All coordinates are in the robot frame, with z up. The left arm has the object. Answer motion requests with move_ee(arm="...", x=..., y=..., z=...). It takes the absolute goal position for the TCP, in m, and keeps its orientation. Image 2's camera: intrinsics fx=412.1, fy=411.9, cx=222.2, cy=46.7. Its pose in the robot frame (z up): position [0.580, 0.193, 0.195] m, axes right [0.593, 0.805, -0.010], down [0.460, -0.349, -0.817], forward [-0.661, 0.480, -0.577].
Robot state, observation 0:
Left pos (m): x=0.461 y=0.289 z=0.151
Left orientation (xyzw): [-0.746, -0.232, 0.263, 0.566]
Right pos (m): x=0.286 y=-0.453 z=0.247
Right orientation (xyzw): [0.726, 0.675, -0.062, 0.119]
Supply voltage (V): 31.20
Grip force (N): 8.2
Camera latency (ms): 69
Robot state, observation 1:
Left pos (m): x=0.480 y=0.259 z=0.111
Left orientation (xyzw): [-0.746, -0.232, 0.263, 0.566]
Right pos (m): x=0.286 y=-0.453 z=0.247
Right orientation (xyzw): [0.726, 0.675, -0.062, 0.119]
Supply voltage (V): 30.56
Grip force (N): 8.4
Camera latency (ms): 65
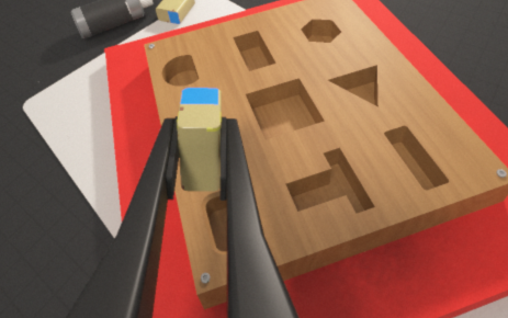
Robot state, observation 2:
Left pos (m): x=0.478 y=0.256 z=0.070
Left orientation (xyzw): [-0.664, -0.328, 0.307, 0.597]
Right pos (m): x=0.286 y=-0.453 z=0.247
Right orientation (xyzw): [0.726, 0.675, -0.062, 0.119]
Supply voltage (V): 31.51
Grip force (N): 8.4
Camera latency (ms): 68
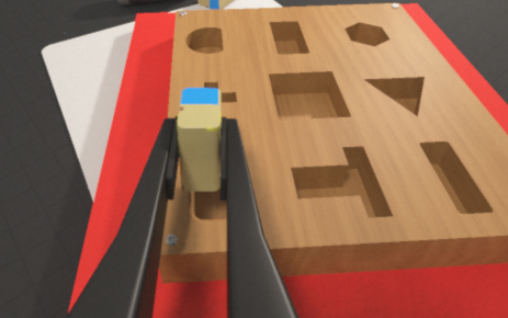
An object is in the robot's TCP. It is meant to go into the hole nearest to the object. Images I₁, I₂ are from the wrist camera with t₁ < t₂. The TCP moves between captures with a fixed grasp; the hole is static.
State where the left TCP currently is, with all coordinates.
x=0.478 y=0.256 z=0.070

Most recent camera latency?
68 ms

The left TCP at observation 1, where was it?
x=0.480 y=0.259 z=0.111

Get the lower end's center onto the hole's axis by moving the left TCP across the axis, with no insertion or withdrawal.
move_ee(arm="left", x=0.483, y=0.260, z=0.070)
